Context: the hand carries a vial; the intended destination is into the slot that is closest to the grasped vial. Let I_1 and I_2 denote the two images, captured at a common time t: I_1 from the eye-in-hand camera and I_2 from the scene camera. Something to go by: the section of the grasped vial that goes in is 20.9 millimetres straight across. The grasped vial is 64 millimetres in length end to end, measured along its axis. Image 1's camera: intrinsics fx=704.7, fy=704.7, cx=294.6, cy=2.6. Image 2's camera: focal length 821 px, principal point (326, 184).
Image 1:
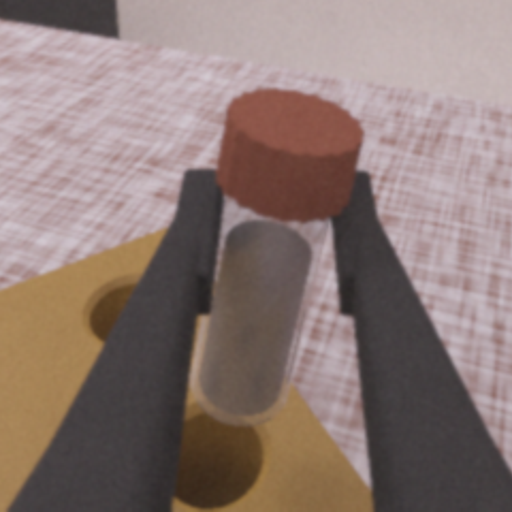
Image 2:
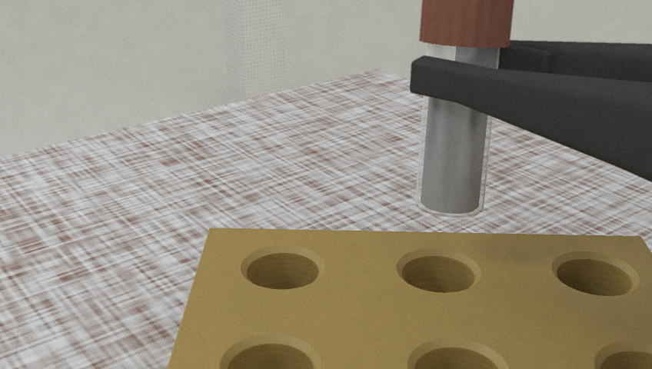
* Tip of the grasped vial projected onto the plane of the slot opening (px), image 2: (444, 260)
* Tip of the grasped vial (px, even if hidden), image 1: (238, 386)
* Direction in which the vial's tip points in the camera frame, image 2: [-0.05, 0.96, 0.26]
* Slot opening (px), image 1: (212, 451)
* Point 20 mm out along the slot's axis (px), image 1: (210, 385)
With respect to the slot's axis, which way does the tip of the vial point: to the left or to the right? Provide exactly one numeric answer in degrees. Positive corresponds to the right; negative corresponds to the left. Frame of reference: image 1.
-10
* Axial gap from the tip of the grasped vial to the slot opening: 18.6 mm
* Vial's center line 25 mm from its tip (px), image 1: (259, 290)
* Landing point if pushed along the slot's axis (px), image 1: (239, 447)
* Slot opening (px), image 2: (438, 269)
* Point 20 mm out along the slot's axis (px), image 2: (443, 212)
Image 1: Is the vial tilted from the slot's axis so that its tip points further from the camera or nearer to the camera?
Nearer
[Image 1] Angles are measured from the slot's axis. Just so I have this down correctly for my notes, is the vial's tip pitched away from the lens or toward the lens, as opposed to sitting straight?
Toward
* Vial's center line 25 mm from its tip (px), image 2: (456, 128)
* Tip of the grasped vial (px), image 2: (448, 208)
